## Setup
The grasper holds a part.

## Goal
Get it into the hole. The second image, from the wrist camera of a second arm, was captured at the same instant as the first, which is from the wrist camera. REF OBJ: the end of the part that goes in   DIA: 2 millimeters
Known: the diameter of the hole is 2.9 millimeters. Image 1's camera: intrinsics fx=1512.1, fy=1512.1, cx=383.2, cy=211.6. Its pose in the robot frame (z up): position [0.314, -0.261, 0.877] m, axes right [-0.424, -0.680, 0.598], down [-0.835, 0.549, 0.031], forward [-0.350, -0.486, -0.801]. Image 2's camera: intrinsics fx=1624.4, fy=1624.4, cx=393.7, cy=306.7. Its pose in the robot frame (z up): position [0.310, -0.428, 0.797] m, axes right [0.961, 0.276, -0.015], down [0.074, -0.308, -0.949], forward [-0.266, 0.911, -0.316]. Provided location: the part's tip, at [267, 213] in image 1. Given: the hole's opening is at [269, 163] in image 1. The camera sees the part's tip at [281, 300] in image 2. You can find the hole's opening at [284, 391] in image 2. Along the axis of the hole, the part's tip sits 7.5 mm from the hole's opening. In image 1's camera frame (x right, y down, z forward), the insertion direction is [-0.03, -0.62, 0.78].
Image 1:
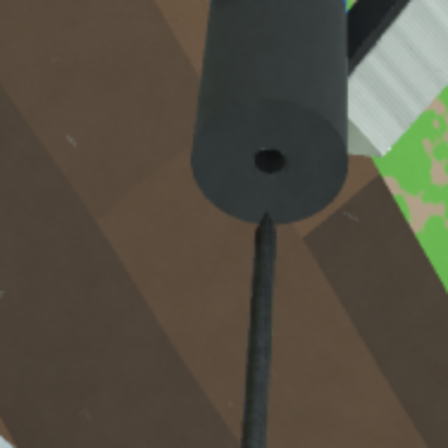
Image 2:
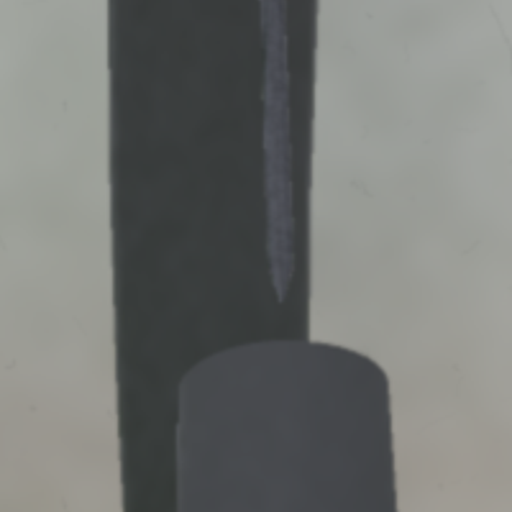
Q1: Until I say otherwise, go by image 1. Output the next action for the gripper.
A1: It's lined up and straight, so slide it straight in.
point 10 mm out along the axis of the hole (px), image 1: [266, 230]
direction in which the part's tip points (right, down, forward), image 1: [-0.03, -0.62, 0.78]
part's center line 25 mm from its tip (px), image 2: [273, 35]
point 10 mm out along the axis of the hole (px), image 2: [280, 271]
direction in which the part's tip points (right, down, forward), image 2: [0.06, 0.86, -0.50]
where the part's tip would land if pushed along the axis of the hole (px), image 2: [284, 391]
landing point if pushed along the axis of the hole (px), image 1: [269, 163]
